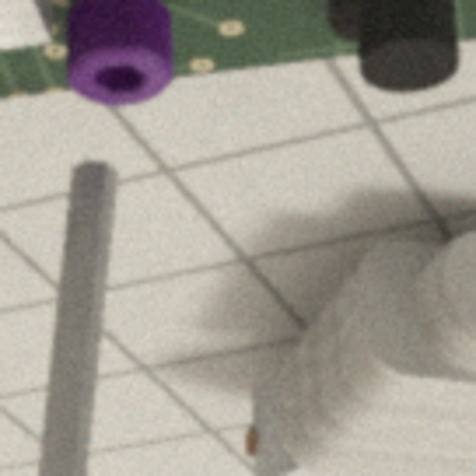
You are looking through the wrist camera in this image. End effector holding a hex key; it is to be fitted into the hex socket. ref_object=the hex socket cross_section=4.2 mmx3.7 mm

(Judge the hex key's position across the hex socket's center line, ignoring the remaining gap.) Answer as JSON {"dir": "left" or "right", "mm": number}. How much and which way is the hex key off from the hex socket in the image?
{"dir": "left", "mm": 2}
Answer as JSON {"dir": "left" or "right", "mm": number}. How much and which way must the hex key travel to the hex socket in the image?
{"dir": "right", "mm": 2}
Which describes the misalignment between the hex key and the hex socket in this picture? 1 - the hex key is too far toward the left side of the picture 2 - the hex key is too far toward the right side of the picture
1
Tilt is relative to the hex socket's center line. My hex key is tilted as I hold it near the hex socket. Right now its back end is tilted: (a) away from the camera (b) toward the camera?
a
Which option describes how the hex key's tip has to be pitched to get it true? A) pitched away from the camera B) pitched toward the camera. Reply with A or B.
A
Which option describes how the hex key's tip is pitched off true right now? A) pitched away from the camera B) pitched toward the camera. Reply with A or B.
B
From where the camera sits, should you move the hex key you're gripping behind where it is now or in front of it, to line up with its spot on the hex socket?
In front
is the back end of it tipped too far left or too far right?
left
